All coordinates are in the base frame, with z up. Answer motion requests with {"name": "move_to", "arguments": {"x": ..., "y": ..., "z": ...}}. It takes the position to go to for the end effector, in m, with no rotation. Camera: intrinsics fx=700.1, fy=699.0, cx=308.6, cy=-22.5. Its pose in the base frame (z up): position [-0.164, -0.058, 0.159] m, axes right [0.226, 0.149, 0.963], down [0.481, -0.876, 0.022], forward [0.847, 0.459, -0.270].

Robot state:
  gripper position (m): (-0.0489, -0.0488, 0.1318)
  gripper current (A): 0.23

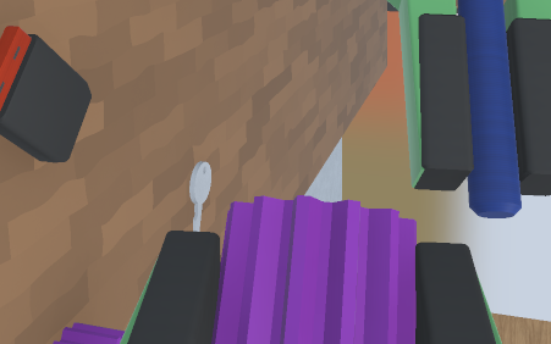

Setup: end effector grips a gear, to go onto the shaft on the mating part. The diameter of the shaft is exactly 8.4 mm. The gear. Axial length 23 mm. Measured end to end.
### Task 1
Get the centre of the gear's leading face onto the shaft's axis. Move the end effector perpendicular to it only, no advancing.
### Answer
{"name": "move_to", "arguments": {"x": -0.0408, "y": -0.0461, "z": 0.1589}}
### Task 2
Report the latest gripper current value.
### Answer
0.23 A
